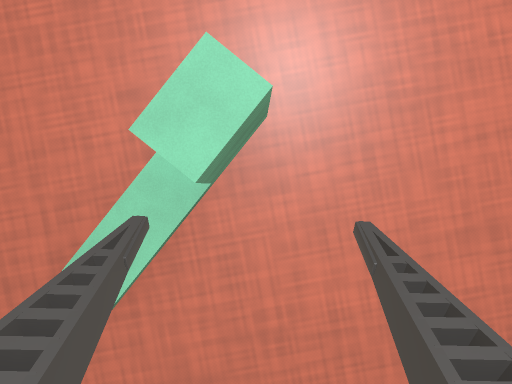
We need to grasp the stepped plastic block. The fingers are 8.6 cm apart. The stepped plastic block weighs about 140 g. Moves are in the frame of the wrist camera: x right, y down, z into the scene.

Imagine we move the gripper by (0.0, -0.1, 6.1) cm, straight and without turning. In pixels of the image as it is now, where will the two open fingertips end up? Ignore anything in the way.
(181, 210) and (322, 213)

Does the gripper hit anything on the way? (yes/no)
yes

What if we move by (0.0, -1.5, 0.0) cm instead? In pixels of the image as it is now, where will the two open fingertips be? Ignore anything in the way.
(148, 186) and (354, 191)

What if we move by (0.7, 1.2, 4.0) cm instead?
(185, 236) and (343, 240)

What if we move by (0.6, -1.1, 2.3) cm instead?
(176, 194) and (350, 198)

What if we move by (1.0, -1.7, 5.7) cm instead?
(198, 184) and (341, 187)

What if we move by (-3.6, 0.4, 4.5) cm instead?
(111, 221) and (265, 225)

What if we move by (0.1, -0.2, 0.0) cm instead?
(150, 217) and (355, 222)
